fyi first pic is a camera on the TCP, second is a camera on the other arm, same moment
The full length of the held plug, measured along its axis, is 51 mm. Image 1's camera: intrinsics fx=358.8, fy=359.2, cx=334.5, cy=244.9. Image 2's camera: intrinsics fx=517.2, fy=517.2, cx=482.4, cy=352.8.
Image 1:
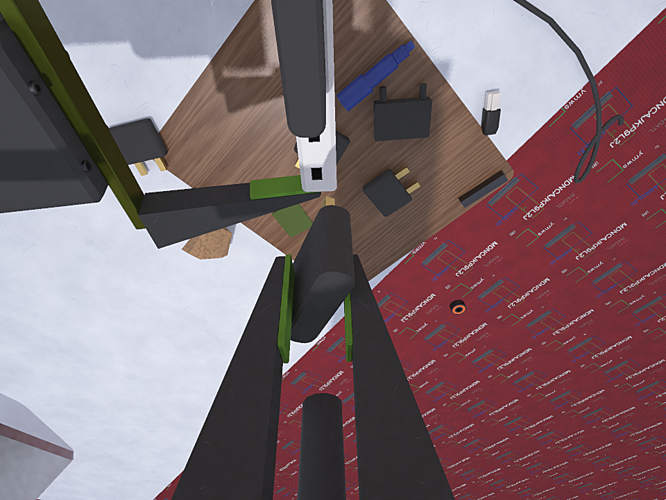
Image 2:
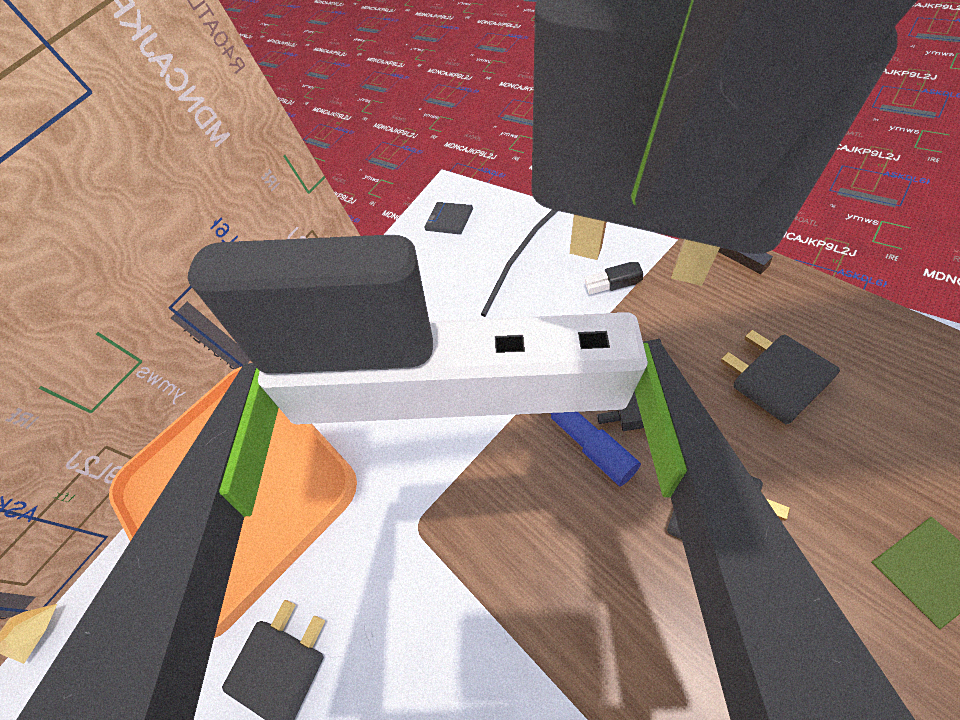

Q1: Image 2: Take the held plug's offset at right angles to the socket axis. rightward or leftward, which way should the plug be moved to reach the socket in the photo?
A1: leftward

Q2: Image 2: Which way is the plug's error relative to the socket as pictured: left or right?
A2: Right

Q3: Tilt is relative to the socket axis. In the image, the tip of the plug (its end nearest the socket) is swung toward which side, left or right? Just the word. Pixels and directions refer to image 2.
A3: right

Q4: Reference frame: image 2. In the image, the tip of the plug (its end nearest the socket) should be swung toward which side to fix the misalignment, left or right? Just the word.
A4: left

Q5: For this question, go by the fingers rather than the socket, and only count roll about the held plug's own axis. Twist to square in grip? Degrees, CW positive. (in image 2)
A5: -24°

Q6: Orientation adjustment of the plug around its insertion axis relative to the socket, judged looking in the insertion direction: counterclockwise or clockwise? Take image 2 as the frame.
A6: counterclockwise

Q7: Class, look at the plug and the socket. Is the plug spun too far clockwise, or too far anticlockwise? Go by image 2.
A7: clockwise

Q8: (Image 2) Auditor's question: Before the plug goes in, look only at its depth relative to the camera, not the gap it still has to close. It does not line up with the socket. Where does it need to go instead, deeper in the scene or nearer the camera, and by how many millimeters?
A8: Nearer the camera, 6.4 mm
